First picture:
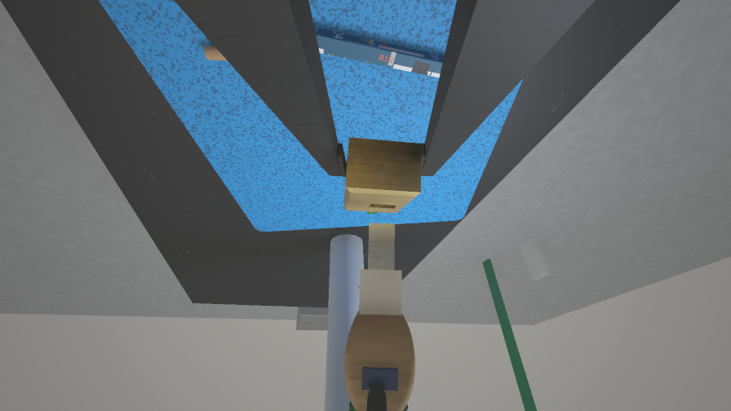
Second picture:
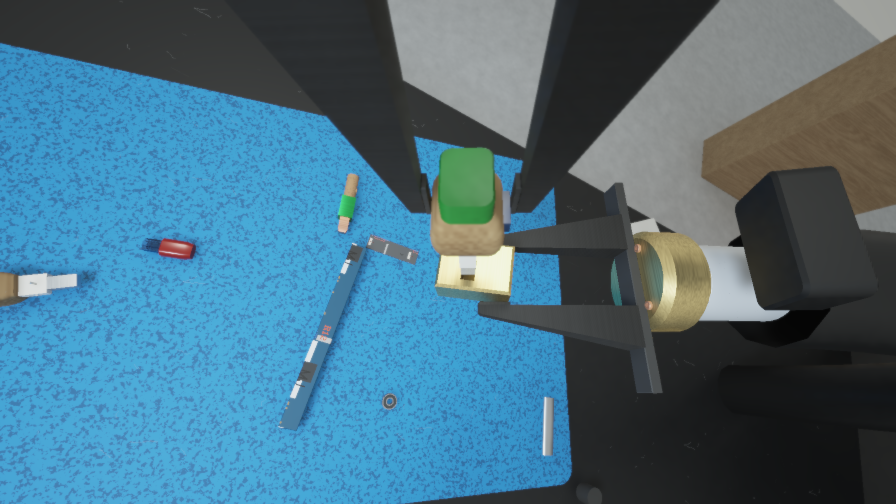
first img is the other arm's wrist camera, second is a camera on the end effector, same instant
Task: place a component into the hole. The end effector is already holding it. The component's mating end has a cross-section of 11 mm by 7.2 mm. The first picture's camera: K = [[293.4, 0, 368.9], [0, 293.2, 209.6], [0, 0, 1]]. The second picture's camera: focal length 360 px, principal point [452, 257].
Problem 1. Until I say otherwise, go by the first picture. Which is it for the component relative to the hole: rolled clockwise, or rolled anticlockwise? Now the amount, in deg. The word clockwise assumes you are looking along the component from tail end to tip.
7° anticlockwise

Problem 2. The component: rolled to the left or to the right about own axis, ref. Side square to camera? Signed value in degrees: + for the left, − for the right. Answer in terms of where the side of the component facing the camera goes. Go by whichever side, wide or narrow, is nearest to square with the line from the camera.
-2
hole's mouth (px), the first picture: [382, 206]
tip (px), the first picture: [381, 224]
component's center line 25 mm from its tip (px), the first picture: [380, 283]
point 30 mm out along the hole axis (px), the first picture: [380, 275]
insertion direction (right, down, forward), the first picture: [0.04, -0.98, 0.18]
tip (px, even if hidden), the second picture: [468, 264]
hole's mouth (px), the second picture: [468, 269]
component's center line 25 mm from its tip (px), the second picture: [467, 245]
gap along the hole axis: 8 mm
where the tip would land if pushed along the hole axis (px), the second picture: [468, 269]
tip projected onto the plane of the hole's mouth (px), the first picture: [382, 206]

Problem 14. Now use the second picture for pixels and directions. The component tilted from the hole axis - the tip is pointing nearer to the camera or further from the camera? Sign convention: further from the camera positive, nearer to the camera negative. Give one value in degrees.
1
